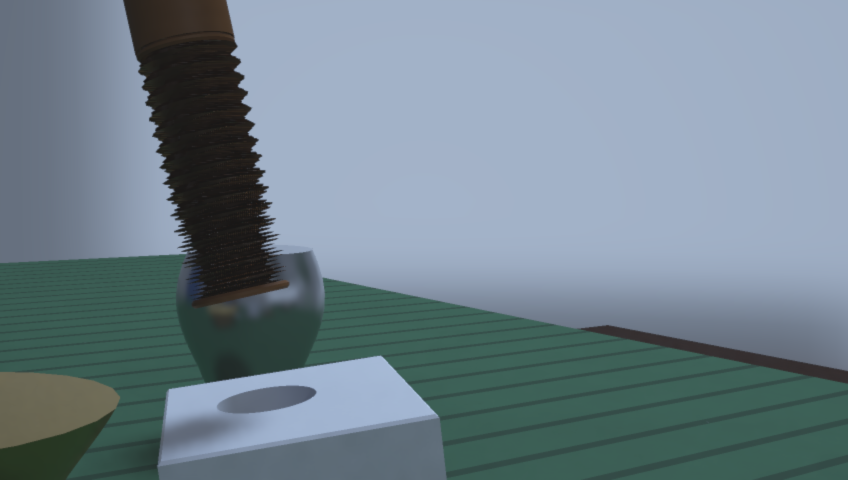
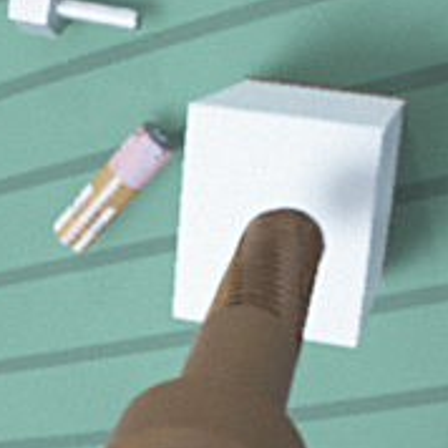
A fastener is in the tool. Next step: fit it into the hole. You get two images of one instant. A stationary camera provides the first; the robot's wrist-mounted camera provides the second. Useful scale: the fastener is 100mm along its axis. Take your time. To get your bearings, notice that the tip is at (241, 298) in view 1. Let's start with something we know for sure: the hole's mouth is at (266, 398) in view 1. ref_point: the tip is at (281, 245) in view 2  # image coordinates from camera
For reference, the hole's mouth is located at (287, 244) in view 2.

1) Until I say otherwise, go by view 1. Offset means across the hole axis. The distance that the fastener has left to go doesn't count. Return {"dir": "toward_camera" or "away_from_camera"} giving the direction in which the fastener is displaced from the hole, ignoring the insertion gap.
{"dir": "toward_camera"}

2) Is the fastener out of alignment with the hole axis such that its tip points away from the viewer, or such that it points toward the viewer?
toward

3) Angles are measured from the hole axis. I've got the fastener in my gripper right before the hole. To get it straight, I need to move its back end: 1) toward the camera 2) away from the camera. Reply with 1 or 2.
1

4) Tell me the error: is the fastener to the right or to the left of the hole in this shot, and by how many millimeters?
To the left, 2.2 millimeters

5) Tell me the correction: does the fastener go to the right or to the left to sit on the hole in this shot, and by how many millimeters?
To the right, 2.2 millimeters

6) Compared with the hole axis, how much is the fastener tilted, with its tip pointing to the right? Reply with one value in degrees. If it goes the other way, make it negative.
5

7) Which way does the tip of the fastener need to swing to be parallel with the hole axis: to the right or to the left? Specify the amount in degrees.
5° left
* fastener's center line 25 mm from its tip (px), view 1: (213, 172)
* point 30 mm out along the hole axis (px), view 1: (247, 253)
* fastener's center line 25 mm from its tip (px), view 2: (265, 293)
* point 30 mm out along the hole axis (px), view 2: (261, 278)
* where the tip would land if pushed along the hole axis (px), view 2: (299, 223)
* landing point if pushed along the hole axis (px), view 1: (256, 407)
